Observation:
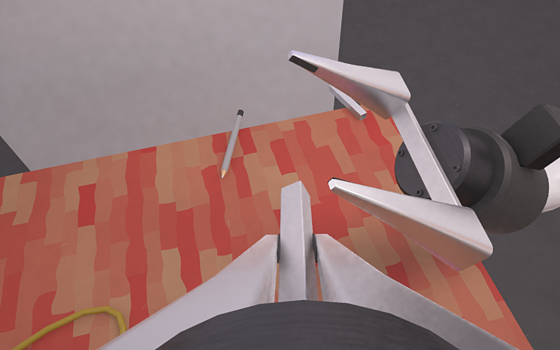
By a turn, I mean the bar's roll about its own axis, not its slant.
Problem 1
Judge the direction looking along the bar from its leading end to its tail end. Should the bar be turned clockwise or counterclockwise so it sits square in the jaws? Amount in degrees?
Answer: 25° counterclockwise
